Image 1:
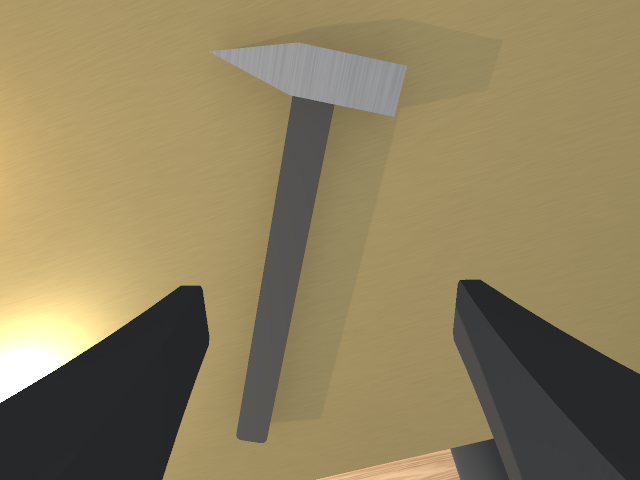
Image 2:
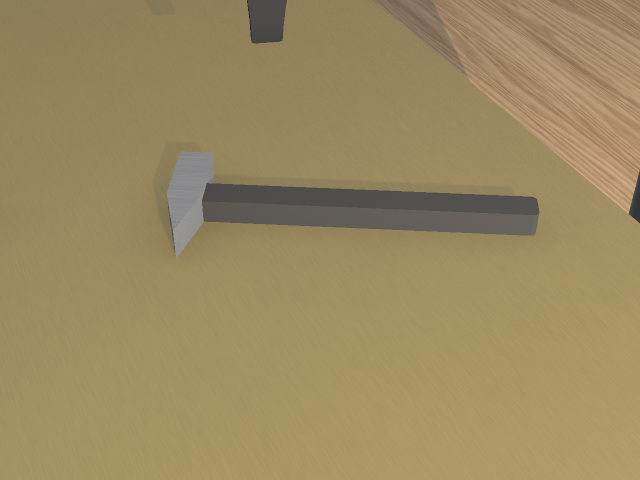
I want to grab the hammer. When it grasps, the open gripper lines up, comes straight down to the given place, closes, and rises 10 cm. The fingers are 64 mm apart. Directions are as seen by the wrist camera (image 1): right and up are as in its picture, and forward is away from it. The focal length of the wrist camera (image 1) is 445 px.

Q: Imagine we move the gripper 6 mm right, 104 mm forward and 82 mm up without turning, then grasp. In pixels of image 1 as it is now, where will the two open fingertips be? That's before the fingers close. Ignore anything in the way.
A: (273, 112) and (403, 108)

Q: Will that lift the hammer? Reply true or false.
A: true
